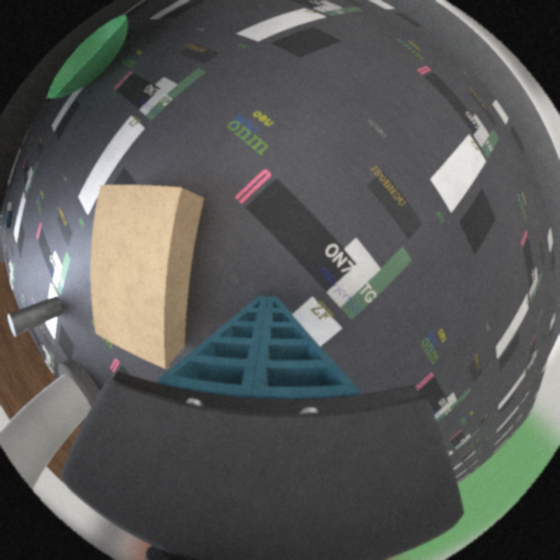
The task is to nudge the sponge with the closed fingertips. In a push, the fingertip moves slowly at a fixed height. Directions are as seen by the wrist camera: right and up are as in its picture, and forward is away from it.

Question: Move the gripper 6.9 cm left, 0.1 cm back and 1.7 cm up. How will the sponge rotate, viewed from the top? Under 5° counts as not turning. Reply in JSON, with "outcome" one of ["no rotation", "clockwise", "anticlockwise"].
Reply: {"outcome": "no rotation"}

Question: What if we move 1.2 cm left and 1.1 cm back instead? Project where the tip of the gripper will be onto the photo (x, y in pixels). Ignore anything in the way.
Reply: [243, 307]
